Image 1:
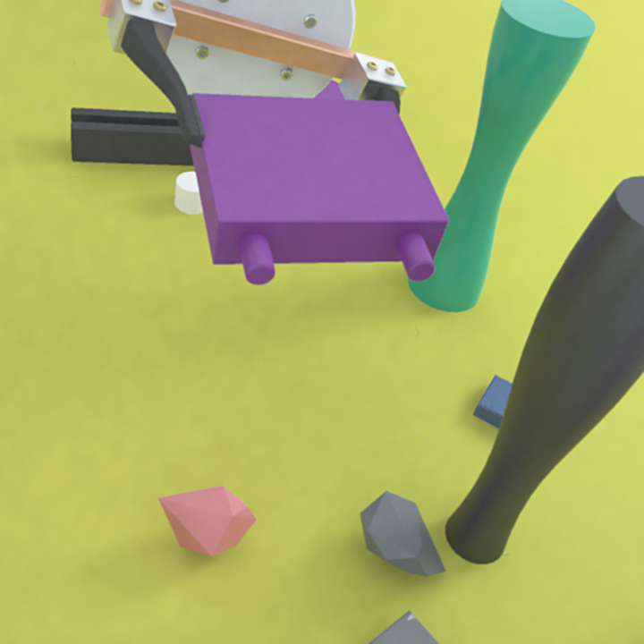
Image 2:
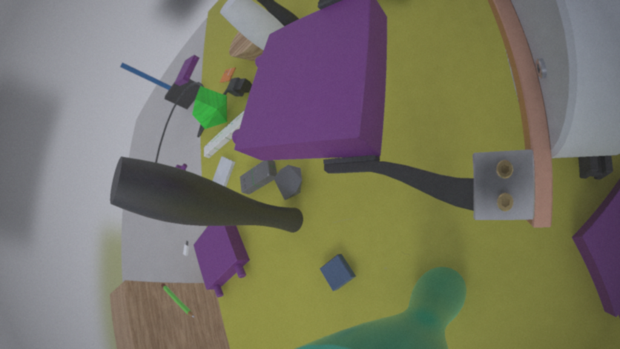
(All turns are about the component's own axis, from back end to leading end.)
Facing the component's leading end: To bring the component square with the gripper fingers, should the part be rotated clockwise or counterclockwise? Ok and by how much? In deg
Clockwise, 13.8 degrees
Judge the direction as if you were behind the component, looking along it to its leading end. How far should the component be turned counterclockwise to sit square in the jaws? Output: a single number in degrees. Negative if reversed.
+13.8
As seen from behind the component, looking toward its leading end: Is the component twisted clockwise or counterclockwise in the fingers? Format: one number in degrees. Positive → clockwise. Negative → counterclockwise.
+13.8
